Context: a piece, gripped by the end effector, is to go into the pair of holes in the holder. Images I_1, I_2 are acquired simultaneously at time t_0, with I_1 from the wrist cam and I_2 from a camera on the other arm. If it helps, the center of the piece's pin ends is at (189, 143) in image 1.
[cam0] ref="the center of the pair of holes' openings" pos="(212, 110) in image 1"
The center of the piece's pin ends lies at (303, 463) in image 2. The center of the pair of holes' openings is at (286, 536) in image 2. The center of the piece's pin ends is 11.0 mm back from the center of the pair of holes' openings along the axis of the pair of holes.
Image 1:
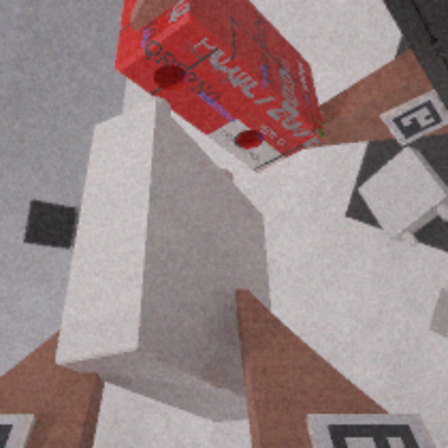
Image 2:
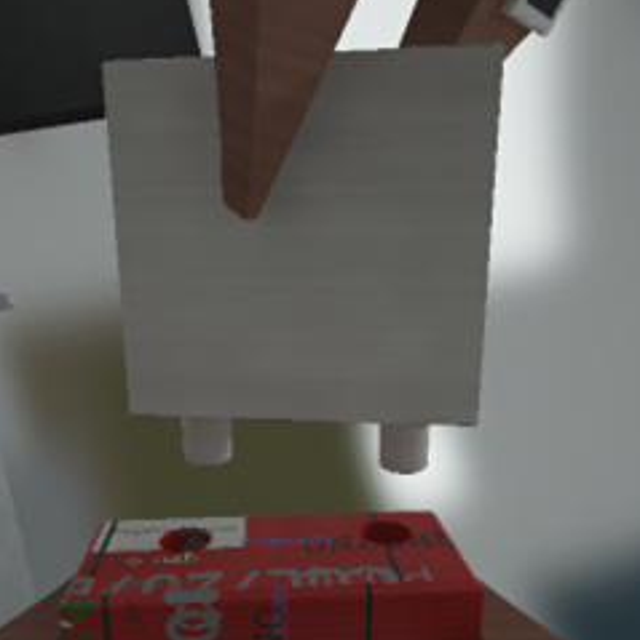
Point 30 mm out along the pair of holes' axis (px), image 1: (215, 200)
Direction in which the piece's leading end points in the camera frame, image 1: [0.01, -0.79, 0.62]
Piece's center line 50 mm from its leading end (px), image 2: (302, 156)
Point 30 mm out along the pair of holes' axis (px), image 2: (284, 363)
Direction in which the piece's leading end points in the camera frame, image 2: [0.01, 0.96, 0.27]
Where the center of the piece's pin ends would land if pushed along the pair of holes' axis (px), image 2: (304, 520)
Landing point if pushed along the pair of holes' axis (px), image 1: (189, 113)
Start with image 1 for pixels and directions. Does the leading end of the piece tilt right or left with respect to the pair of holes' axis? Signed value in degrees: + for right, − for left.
1
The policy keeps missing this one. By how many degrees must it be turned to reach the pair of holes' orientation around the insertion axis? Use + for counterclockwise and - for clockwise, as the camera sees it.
11°
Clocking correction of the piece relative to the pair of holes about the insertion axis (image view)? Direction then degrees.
CCW 11 deg
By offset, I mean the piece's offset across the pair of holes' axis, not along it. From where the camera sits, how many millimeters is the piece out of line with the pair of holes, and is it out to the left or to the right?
6.5 mm, to the left
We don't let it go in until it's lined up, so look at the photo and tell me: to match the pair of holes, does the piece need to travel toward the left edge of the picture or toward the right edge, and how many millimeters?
Toward the right edge, 6.5 mm
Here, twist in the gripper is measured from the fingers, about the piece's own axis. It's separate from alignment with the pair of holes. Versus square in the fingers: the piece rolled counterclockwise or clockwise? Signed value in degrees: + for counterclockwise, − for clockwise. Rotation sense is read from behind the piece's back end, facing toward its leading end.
31
